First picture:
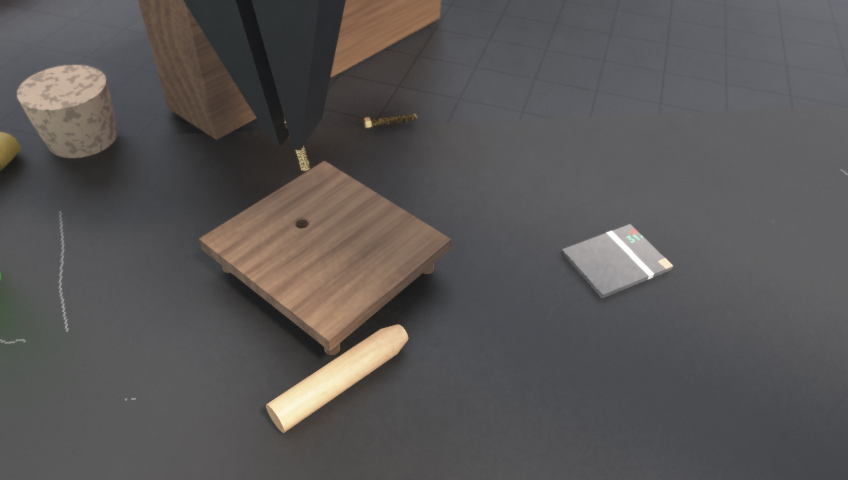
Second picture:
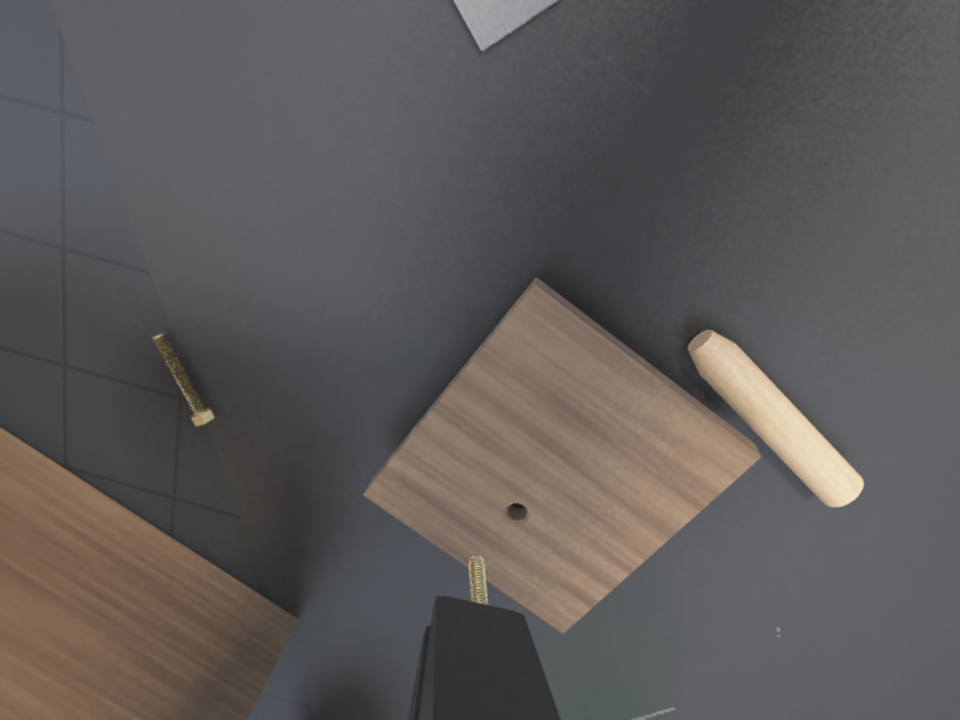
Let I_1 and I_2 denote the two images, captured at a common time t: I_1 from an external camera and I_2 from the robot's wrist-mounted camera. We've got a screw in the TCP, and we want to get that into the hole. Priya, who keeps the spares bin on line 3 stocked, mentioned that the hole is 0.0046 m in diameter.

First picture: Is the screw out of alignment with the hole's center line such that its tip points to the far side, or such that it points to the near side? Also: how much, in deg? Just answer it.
9° to the far side
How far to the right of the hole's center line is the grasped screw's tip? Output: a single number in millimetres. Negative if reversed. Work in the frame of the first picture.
+3.4
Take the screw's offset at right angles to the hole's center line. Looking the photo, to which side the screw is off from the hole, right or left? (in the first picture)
Right
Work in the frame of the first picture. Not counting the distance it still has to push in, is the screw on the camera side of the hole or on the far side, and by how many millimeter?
On the far side, 5.6 mm.
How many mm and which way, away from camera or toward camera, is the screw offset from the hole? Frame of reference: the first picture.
5.6 mm away from the camera.
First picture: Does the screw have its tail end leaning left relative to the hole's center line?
yes
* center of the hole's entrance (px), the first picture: [301, 222]
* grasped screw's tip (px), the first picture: [305, 168]
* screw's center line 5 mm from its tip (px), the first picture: [302, 158]
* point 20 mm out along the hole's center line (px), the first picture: [296, 178]
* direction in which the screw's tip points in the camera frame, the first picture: [0.04, 0.56, 0.83]
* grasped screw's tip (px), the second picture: [476, 560]
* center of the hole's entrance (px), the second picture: [516, 513]
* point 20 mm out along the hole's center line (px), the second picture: [508, 573]
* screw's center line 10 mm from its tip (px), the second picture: [479, 599]
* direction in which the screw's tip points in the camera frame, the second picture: [-0.05, -0.43, 0.90]
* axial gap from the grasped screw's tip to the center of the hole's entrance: 19.2 mm
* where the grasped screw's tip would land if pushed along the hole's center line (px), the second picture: [488, 504]
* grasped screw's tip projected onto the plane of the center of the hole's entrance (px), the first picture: [310, 210]
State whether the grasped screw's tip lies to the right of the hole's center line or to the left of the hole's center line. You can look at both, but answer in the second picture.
left
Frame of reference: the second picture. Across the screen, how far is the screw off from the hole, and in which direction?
6.5 mm to the left
